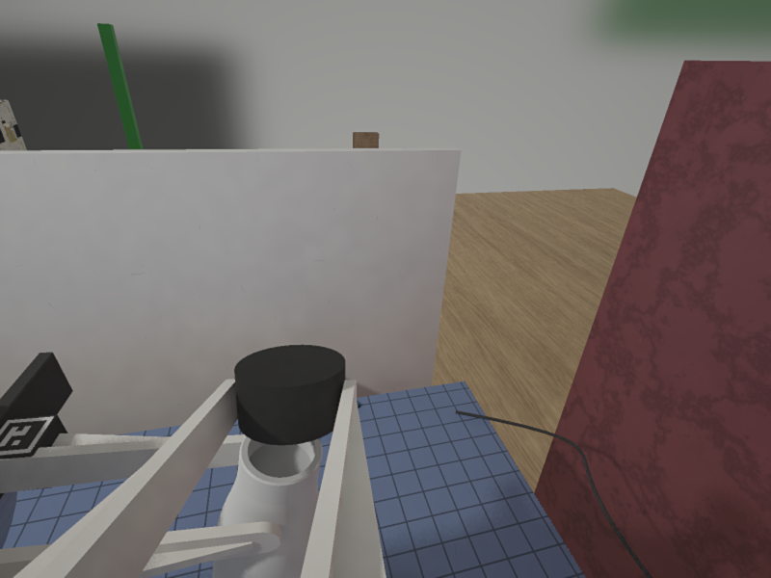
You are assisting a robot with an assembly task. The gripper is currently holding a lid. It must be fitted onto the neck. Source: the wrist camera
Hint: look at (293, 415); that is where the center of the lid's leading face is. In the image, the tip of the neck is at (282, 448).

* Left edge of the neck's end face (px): (242, 445)
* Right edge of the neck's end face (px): (321, 451)
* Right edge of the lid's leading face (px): (345, 411)
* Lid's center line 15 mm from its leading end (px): (291, 369)
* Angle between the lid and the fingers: 90°
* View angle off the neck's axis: 41°
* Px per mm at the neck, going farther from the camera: 2.6
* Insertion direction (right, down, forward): [-0.21, 0.87, 0.44]
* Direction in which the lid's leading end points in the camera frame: [-0.01, 0.98, 0.21]
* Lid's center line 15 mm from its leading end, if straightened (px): (299, 377)
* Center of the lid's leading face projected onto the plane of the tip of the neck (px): (288, 447)

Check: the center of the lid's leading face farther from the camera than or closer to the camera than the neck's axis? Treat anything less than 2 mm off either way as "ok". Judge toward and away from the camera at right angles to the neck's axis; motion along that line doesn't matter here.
ok

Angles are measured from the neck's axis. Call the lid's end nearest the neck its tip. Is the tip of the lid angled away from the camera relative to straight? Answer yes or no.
no

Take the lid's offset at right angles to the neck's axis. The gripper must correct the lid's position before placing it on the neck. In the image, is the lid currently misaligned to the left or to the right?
To the right

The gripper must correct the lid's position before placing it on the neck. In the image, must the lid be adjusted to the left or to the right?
To the left

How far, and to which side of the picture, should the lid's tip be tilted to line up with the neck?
10° to the left
